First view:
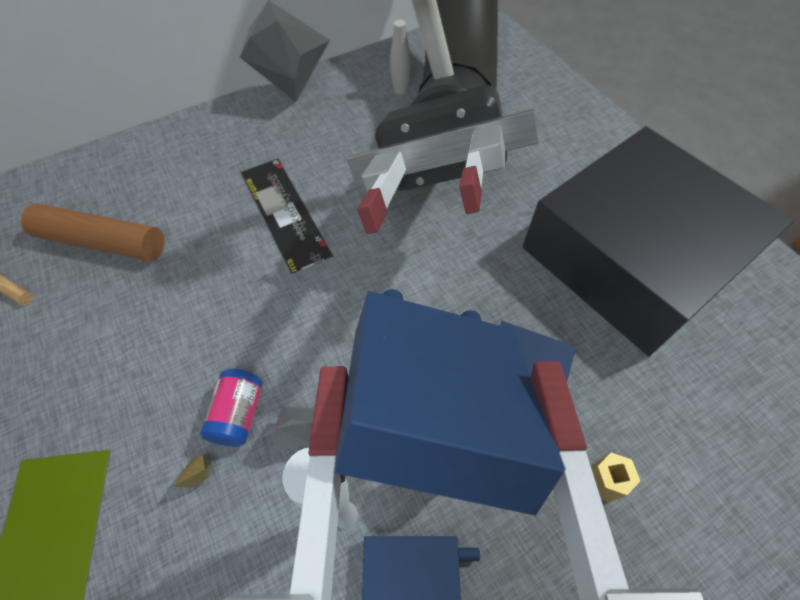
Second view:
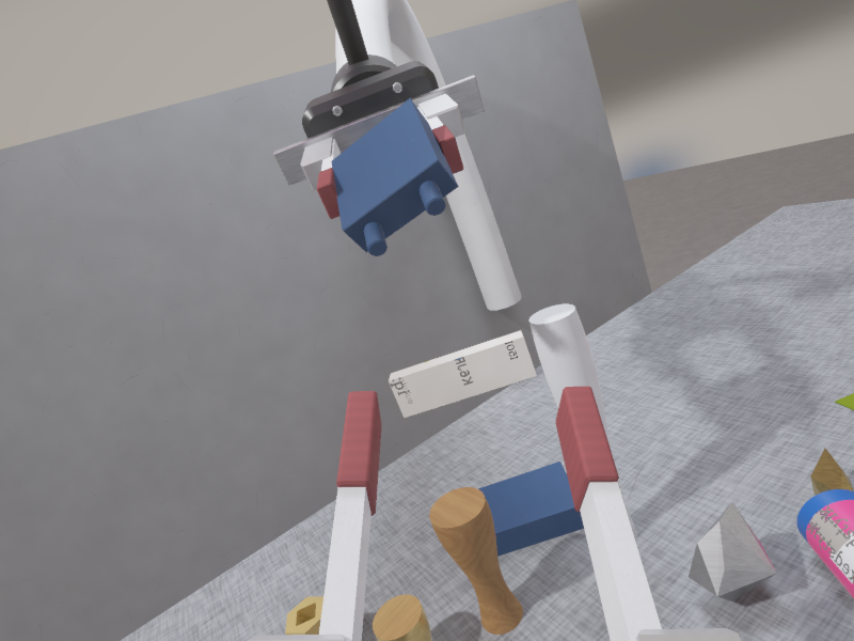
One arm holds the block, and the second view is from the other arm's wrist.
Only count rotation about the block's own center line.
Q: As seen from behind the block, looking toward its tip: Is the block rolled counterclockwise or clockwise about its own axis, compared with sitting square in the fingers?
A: clockwise

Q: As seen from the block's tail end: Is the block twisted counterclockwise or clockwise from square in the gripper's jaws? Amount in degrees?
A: clockwise, 18°

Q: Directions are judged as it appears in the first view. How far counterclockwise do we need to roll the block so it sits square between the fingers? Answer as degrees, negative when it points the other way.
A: 18

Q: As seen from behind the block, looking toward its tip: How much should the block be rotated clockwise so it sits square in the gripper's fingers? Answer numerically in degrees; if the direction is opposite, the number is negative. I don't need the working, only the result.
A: -18
